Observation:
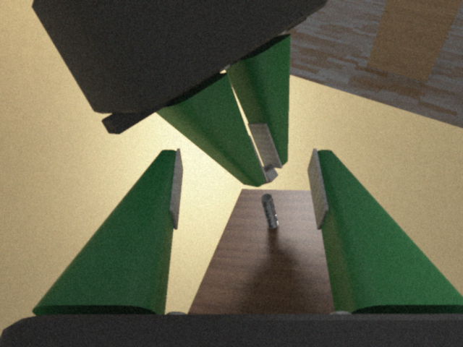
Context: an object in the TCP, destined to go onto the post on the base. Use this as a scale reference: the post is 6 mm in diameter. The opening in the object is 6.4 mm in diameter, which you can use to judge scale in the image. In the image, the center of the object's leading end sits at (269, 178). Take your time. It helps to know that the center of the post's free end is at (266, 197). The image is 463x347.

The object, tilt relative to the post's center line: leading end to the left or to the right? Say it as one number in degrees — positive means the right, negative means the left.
17

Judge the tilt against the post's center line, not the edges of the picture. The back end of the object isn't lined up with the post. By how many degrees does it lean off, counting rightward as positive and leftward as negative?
-17°

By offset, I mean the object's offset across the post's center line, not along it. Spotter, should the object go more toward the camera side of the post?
Yes

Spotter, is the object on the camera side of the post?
No

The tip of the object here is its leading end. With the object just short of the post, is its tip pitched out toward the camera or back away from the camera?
Out toward the camera

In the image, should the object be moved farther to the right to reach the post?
No

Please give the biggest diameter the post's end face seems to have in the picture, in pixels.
12 px

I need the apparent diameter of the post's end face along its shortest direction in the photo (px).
8 px

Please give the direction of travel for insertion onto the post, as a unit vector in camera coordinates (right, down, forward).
[0.23, 0.79, 0.57]

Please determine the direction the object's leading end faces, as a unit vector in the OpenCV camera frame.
[0.51, 0.77, 0.37]

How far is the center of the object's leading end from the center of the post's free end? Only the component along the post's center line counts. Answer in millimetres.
6.3 mm

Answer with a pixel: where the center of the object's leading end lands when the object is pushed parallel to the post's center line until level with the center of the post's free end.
(271, 187)
